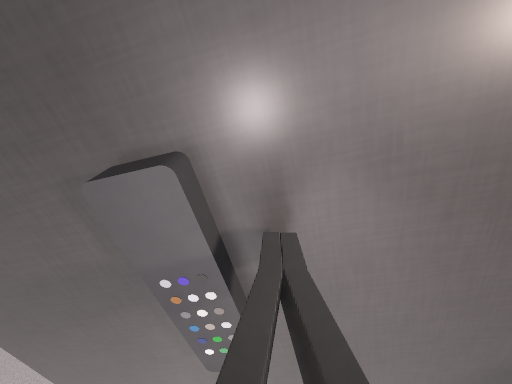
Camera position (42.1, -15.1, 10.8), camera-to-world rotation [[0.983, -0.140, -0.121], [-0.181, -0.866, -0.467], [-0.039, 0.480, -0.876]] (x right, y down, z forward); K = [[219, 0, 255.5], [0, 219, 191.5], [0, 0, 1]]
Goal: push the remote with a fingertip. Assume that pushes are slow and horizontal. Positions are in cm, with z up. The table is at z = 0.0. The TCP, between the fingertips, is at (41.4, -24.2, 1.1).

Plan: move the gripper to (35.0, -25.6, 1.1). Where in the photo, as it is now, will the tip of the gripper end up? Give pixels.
(183, 275)

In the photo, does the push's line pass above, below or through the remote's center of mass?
Above it

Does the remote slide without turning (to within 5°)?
No

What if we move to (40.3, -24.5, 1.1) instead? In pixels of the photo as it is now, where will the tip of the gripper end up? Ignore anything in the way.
(260, 253)
